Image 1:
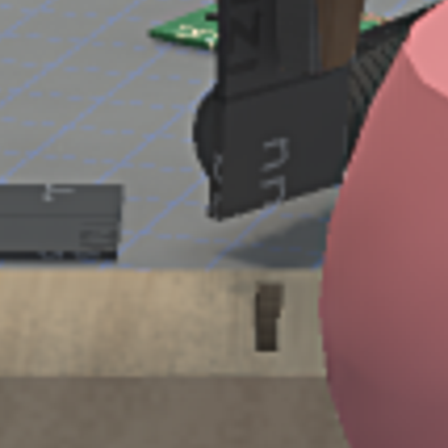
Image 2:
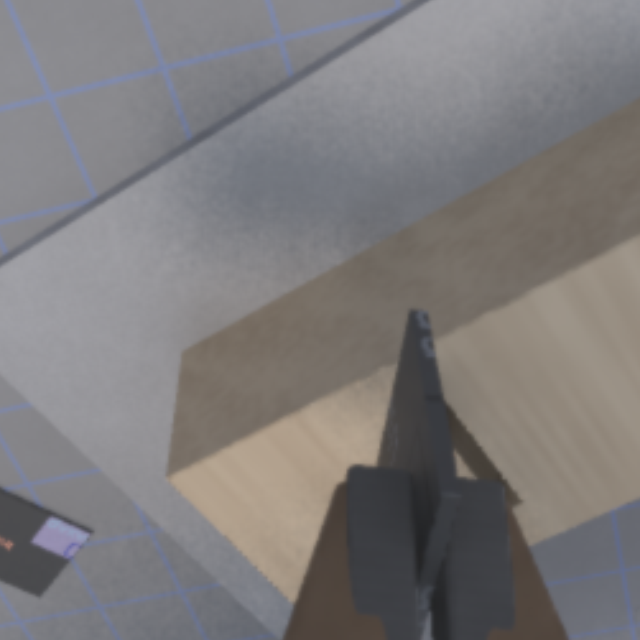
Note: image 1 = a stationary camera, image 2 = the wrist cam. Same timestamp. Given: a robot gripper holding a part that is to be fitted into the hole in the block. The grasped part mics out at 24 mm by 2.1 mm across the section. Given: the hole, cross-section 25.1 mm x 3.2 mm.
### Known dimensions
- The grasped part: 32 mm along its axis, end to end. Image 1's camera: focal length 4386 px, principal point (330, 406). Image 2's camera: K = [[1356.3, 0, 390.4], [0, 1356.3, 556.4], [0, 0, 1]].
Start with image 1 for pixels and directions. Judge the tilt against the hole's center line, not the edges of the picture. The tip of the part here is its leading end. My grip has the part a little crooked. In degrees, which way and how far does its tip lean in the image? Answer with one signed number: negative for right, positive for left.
3.5°

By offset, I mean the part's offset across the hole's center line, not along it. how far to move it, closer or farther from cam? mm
closer, 19.4 mm

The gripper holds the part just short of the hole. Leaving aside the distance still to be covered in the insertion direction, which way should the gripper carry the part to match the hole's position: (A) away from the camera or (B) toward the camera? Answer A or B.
B

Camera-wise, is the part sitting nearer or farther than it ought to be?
farther

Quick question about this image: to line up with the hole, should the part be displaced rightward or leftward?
It should be displaced leftward.

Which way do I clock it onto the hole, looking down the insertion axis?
Counterclockwise

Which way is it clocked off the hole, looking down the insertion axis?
Clockwise

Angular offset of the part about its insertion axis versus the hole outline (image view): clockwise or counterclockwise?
clockwise
